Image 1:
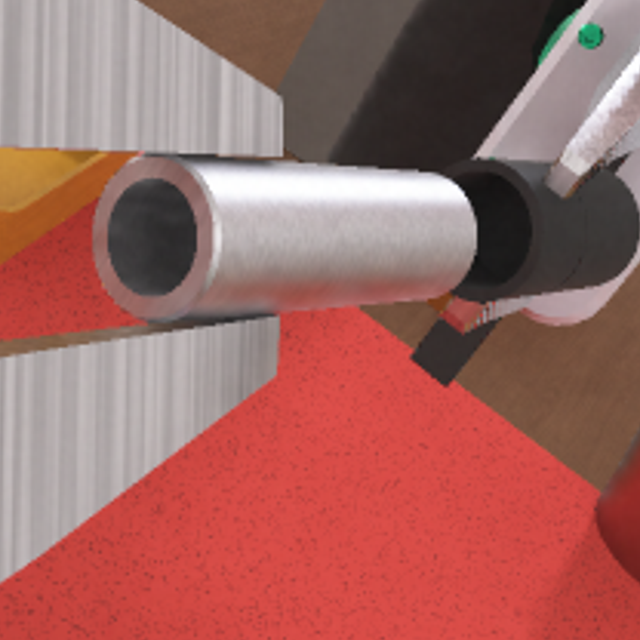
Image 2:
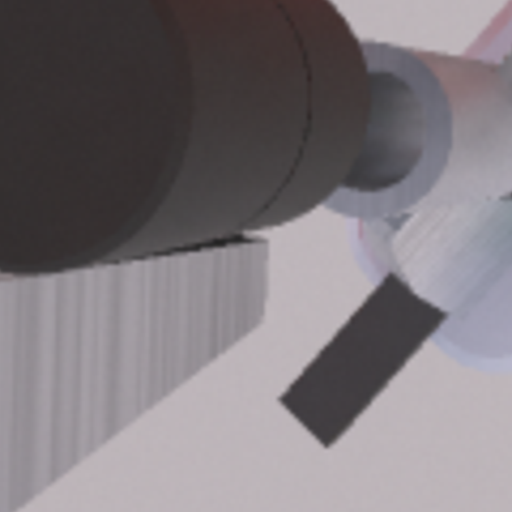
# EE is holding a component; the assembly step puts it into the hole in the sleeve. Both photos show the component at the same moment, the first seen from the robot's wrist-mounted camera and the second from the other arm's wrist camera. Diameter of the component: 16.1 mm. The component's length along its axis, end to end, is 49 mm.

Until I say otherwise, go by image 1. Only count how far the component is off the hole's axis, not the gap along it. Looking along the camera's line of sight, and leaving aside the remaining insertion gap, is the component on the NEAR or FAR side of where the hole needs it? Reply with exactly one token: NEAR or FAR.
NEAR
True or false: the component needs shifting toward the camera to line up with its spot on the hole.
False
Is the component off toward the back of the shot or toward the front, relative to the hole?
Toward the front
